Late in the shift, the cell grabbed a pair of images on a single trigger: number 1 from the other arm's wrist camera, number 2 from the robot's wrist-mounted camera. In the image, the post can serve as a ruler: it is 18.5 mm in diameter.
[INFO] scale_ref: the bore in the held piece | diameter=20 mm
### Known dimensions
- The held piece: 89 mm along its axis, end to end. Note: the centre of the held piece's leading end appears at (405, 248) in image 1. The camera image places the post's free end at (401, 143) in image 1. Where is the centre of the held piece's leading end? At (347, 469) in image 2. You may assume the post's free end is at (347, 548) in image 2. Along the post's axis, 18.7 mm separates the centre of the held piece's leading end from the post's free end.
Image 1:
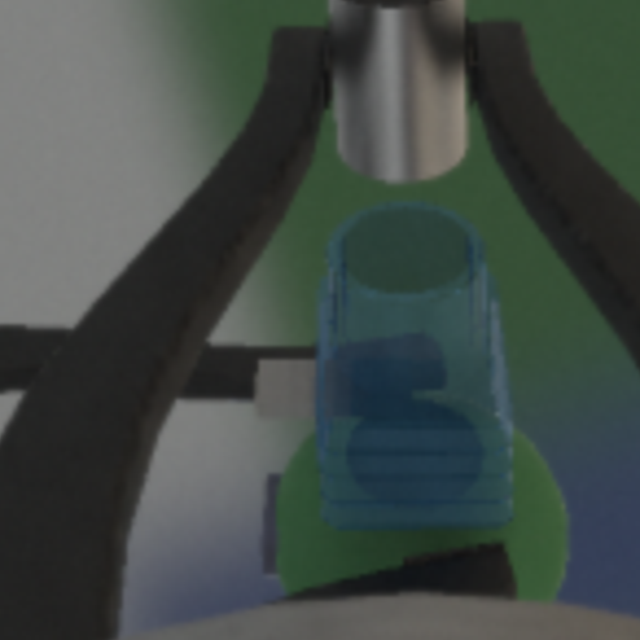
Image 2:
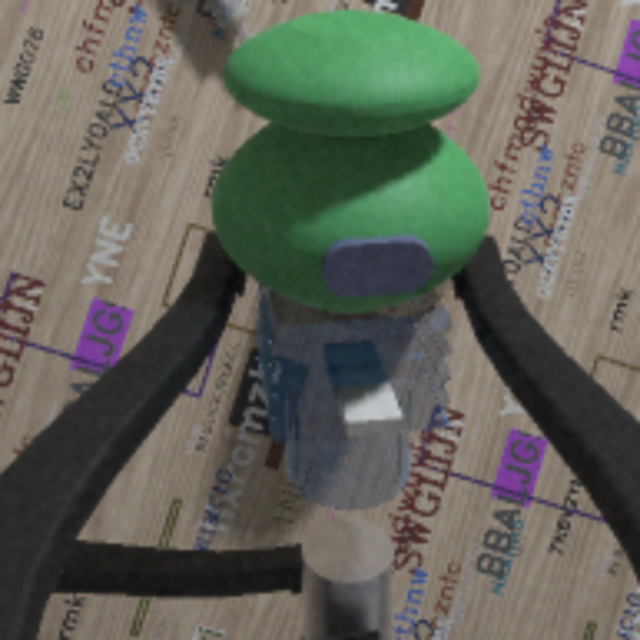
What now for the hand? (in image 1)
It's lined up and straight, so push it straight on.
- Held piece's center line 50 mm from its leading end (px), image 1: (416, 496)
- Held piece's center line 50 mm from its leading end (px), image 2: (349, 234)
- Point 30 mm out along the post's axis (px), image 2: (347, 419)
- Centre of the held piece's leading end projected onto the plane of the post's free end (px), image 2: (347, 548)
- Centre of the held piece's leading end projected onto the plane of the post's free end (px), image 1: (401, 143)
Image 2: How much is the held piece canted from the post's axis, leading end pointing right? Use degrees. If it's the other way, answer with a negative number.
0
